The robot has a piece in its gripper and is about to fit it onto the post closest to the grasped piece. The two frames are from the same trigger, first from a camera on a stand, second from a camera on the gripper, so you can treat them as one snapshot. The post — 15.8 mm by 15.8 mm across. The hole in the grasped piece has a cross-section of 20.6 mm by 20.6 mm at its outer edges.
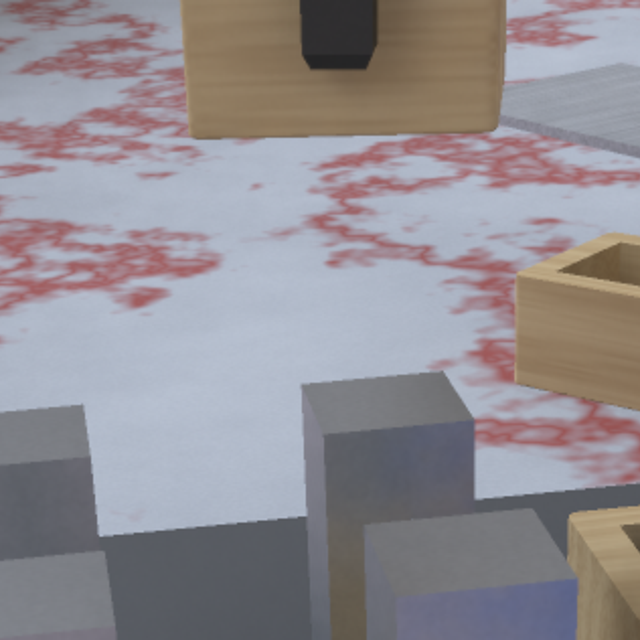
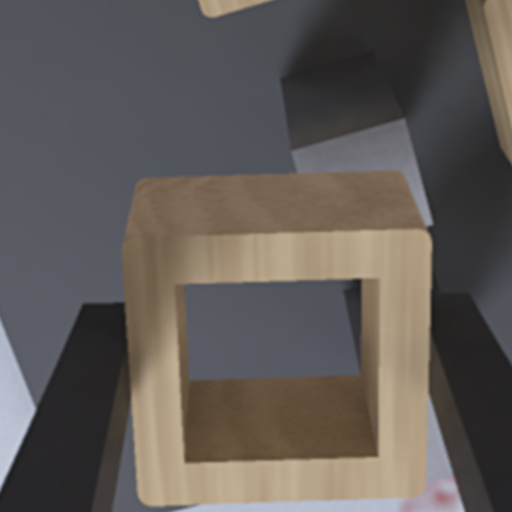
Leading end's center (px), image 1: (354, 103)
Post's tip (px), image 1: (385, 401)
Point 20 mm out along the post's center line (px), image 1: (381, 212)
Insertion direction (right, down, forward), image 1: [0.05, 0.87, 0.48]
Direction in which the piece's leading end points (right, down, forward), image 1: [0.05, 0.87, 0.48]
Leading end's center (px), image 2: (273, 298)
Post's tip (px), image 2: (362, 188)
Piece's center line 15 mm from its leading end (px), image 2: (277, 355)
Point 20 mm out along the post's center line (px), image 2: (378, 240)
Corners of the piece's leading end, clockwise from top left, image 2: (134, 177), (406, 169), (403, 411), (149, 419)
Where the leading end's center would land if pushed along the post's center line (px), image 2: (266, 216)
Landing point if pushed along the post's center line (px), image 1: (361, 361)

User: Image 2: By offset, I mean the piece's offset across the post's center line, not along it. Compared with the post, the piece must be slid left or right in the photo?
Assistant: Right

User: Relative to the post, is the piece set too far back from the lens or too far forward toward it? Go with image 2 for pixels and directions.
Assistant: Too far back from the lens, 1.5 mm.

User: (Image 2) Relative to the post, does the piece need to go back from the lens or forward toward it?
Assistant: Forward toward the lens, 1.5 mm.

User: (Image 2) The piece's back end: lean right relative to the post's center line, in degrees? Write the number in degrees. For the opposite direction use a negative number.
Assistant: 0

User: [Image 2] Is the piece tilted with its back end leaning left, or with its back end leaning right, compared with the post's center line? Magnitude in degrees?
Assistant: 0°

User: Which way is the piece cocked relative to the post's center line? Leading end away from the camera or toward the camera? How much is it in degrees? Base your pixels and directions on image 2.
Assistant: 0°

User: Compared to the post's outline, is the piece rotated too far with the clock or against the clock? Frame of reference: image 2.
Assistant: with

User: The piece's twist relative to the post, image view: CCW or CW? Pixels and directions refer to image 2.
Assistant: CW

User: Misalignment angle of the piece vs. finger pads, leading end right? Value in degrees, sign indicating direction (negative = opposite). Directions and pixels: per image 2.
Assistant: 0
